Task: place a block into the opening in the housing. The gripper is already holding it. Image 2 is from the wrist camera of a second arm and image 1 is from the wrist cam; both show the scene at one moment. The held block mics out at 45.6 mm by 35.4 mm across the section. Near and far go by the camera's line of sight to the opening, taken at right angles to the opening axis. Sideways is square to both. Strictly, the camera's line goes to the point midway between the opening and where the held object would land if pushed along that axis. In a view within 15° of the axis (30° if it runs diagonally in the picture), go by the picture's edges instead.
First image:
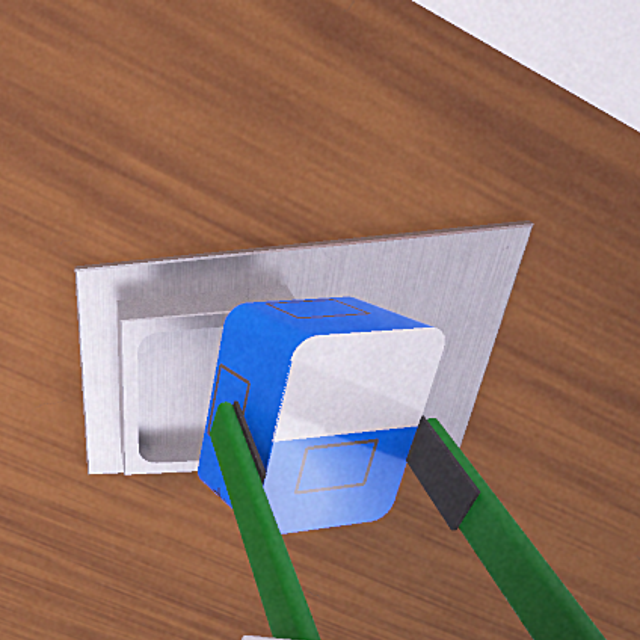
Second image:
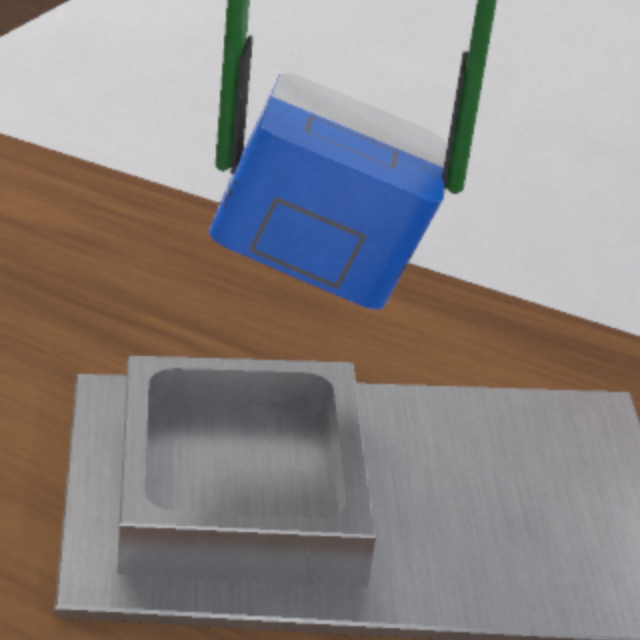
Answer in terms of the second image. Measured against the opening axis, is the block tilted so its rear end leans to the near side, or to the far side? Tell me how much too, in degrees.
far side, 10°
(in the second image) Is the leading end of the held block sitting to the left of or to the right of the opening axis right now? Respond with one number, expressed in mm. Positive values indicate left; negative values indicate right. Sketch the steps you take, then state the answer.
Leading end at (303, 237), opening at (242, 438)
Gap along the axis ≈ 32.5 mm
Pushed straight in, it lands at (288, 373)
Its miss has a component of 38.8 px right
Scale that way ≈ 5.05 px/mm
Offset = 38.8 / 5.05 = 7.7 mm
Answer: -7.7
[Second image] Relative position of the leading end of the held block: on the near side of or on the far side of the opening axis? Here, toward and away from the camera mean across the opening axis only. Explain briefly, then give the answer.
The second image: leading end at (303, 237), opening at (242, 438)
The first image: leading end at (276, 393), opening at (203, 398)
Let g be the gap along the axis, d the offset away from the second image's camera, and s the offset to the right in the second image
s ≈ 7.7 mm
In the second image it looks 40.5 mm out along the axis: 0.8 g + 0.6 d - 0.01 s = 40.5
In the first image it looks 3.6 mm out along the axis: 0.6 g - 0.75 d + 0.29 s = 3.6
Solving: g = 32.6 mm, d = 24.2 mm
Answer: far side
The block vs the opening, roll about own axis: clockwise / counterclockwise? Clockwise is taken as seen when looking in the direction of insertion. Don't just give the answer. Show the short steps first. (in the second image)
Across its leading end, its midline runs from (220, 202) to (388, 273)
Matched to the opening, that would run from (219, 207) to (387, 267)
So it's rolled about 10° clockwise
Answer: clockwise
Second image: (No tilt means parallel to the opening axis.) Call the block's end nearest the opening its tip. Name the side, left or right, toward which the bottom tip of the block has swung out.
left
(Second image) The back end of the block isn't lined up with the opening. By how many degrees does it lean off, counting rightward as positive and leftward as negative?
+20°
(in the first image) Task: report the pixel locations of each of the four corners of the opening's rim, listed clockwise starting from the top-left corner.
(137, 334), (279, 322), (262, 457), (138, 464)
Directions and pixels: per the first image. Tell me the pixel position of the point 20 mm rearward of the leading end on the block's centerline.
(337, 430)
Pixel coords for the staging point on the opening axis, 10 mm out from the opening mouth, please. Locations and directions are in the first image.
(209, 419)
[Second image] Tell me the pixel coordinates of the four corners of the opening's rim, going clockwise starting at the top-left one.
(149, 367), (332, 373), (348, 519), (144, 509)
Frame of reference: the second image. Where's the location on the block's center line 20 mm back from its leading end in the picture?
(350, 146)
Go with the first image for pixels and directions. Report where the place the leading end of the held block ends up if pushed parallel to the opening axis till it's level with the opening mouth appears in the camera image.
(244, 326)
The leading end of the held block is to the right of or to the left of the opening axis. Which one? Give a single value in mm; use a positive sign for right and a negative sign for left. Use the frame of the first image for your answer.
+17.3
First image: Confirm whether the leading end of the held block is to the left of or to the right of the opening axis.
right
